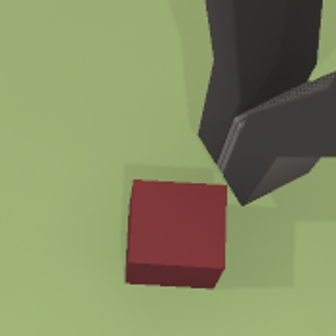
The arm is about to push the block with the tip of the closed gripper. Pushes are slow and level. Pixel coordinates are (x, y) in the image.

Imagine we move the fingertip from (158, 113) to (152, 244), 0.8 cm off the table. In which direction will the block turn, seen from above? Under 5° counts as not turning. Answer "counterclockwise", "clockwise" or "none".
counterclockwise
